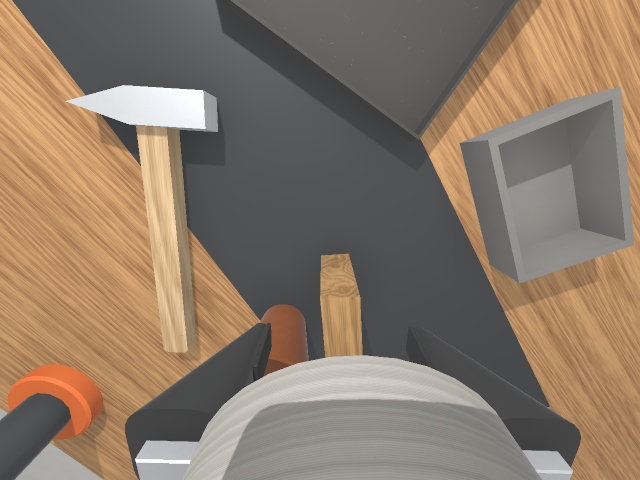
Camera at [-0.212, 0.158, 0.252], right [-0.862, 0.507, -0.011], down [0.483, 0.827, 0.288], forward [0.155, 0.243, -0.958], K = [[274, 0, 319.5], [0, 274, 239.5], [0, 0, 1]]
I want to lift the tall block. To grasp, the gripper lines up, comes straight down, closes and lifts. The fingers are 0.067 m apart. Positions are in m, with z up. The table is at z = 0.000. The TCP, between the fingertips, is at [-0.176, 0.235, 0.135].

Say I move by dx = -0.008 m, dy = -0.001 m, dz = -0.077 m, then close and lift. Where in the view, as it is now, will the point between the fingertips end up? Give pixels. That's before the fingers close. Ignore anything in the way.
[342, 266]

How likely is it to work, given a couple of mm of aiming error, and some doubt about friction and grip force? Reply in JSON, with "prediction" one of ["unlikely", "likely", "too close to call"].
{"prediction": "unlikely"}
